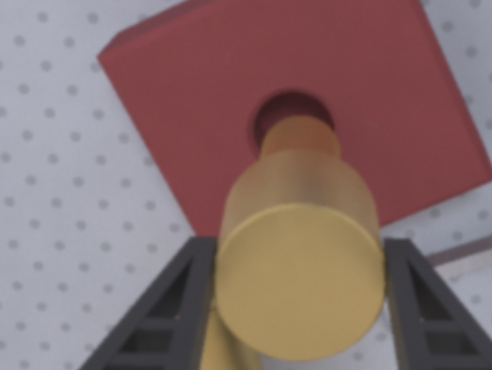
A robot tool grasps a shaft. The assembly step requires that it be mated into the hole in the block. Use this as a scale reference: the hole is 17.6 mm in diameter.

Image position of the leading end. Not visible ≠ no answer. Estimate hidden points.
x=300, y=149
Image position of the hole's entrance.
x=293, y=132
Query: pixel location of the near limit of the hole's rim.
x=298, y=93
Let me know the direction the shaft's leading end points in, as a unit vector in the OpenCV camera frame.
[0.00, -0.32, 0.95]
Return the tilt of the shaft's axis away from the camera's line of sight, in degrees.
19 degrees
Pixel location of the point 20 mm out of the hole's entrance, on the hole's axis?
x=289, y=166
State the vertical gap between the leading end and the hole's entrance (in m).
0.008 m
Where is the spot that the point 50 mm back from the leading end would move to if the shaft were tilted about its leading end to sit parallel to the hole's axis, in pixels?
x=289, y=257
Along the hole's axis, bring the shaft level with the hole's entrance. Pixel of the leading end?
x=302, y=137
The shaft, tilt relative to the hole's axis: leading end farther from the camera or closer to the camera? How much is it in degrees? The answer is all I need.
Farther, 1 degree
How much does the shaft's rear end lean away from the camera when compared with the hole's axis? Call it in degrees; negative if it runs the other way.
-1
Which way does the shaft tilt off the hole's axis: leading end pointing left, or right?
Left
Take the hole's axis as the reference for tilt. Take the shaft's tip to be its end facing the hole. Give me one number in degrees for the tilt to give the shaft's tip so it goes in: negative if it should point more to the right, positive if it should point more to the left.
-2°
